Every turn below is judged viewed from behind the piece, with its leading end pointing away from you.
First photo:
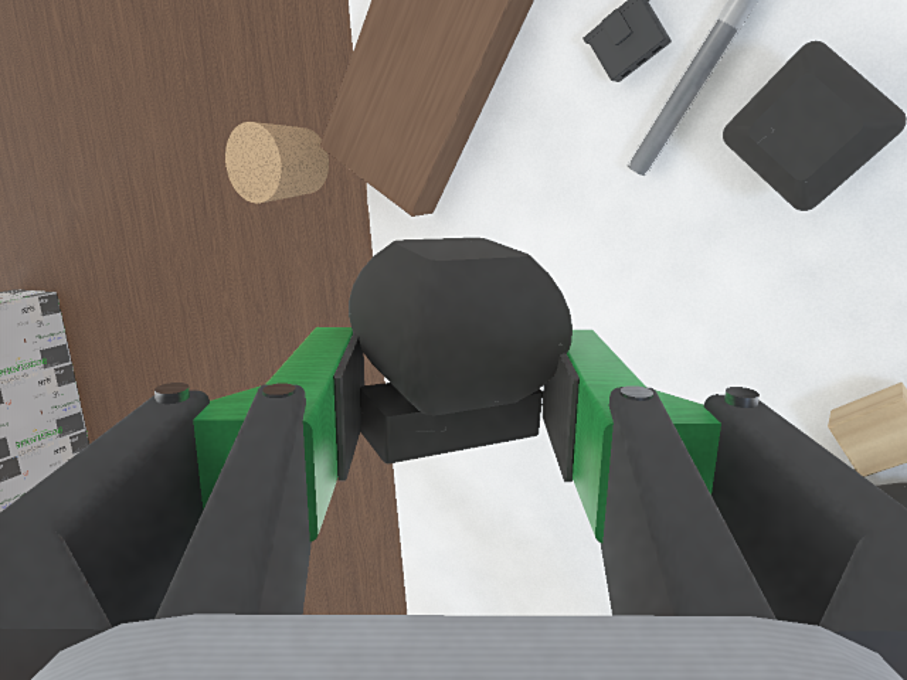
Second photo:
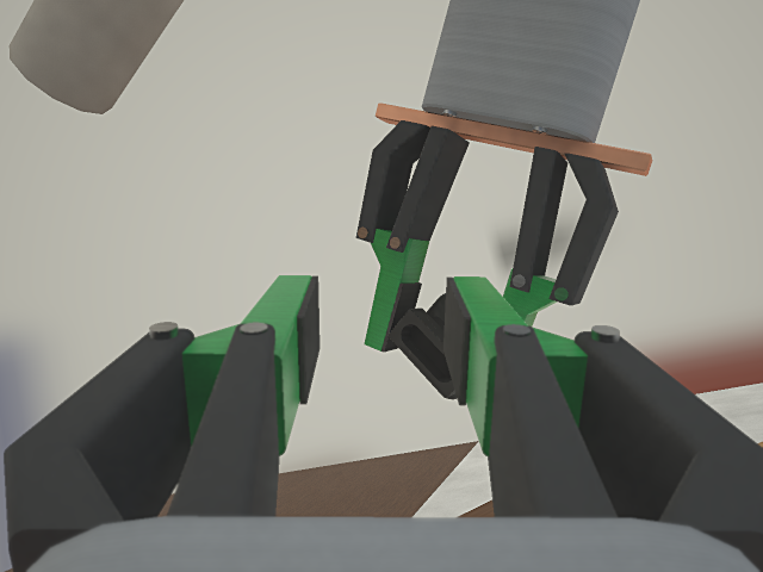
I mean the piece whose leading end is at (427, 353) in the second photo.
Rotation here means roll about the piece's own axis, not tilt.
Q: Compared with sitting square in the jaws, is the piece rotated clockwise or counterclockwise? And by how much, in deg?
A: 26° counterclockwise
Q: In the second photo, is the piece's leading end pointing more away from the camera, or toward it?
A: toward
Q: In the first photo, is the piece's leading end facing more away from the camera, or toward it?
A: away
